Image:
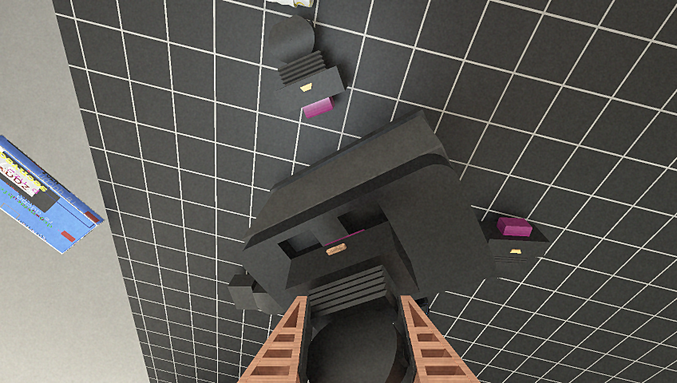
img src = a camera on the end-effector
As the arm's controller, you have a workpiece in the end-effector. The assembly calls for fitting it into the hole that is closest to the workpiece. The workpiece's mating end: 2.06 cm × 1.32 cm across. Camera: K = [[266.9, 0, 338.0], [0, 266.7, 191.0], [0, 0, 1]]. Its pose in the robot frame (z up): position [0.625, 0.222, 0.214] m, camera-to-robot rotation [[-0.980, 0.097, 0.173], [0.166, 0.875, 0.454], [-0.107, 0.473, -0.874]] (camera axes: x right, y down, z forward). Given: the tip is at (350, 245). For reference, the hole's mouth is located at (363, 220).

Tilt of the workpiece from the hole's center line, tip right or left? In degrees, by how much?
Left, 6 degrees

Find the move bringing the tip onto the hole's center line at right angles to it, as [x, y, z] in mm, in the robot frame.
[-5.6, -0.5, 0.0]

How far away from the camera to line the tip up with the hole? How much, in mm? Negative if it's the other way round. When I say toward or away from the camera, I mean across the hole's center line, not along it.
-2

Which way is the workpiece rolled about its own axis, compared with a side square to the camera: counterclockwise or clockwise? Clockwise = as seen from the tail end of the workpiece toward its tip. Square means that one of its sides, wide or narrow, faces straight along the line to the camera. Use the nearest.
Counterclockwise

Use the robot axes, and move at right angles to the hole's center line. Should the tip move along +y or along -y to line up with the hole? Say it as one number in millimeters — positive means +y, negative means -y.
0

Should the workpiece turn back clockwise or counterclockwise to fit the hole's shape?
counterclockwise

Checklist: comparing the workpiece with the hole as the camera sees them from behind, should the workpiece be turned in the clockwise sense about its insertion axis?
No

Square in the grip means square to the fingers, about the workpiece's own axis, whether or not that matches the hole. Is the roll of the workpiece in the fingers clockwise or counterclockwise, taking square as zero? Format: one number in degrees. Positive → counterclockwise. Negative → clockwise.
27

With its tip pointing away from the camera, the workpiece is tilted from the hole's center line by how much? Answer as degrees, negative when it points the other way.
-3

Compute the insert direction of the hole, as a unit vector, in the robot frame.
[0.00, 0.00, -1.00]

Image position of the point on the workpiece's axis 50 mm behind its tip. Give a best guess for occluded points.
(355, 356)

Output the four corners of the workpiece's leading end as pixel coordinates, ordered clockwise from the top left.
(326, 244), (363, 229), (374, 247), (338, 260)

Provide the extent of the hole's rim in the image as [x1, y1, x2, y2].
[336, 199, 390, 238]

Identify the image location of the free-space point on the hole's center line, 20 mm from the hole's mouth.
(362, 244)

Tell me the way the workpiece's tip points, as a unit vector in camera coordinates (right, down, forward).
[0.01, -0.53, 0.85]

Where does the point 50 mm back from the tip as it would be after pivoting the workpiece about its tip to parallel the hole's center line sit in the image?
(339, 350)

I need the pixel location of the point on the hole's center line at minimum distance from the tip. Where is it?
(362, 244)

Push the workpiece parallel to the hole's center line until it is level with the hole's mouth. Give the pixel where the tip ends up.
(353, 221)
